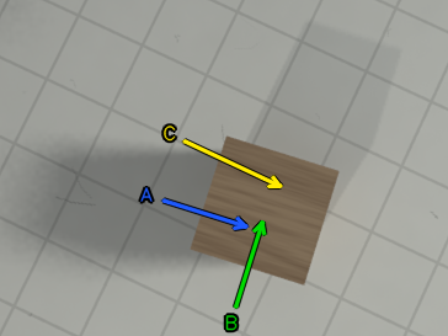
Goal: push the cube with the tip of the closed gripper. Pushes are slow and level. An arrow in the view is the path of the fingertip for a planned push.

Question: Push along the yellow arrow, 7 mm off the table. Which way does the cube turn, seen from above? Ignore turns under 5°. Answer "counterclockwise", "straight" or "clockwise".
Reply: clockwise
